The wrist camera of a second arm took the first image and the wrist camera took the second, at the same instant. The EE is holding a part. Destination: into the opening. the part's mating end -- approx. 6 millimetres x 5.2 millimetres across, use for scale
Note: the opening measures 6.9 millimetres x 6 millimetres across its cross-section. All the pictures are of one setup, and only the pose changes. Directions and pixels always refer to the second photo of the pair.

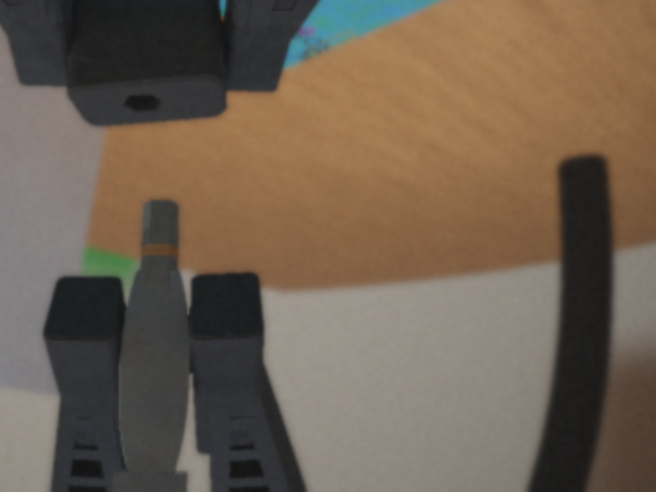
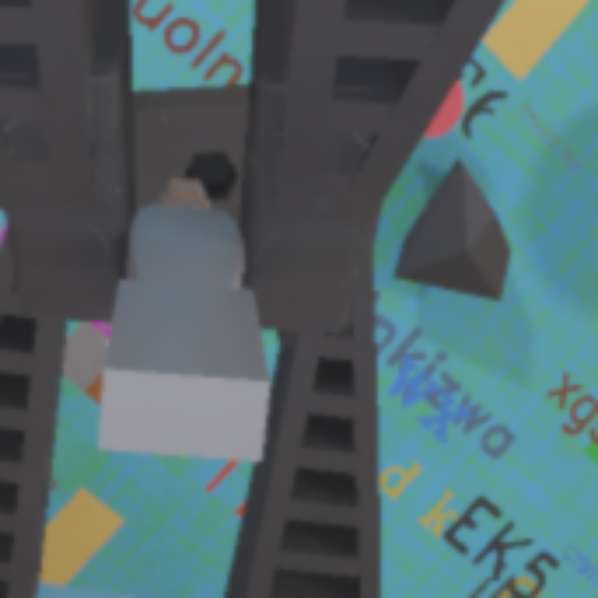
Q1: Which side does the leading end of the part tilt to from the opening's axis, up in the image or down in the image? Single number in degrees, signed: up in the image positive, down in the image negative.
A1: 1
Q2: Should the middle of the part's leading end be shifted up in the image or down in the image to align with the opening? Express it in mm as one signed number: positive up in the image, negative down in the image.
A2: 0
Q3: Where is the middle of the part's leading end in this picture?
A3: (183,201)
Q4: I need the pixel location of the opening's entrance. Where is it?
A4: (210,177)
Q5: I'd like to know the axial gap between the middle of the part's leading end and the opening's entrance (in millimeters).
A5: 18 mm

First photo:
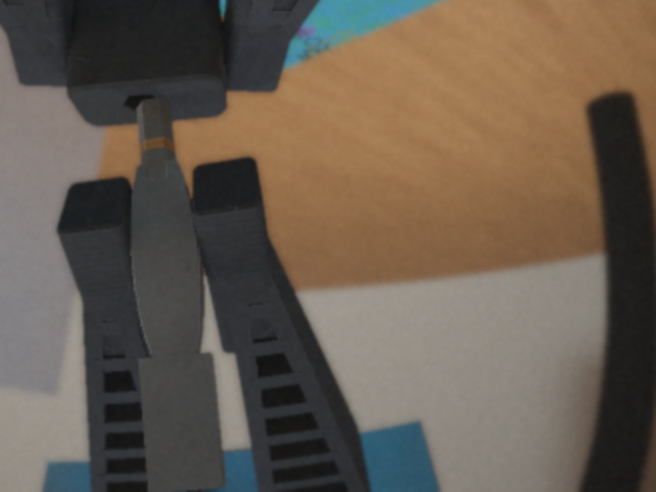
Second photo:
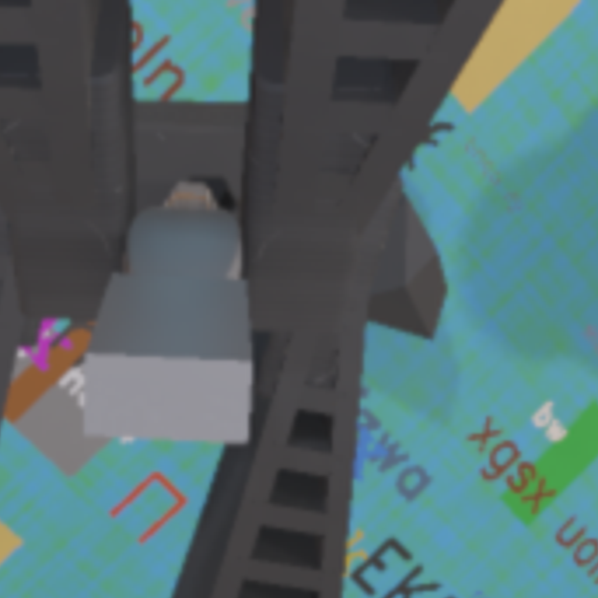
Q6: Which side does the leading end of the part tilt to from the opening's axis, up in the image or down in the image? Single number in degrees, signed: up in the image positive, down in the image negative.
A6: 0
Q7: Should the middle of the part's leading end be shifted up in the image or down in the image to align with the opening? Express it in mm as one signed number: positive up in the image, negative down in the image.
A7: 0
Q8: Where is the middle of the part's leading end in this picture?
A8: (190,205)
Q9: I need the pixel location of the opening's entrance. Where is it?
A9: (206,205)
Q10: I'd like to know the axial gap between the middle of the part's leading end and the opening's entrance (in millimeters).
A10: 0 mm
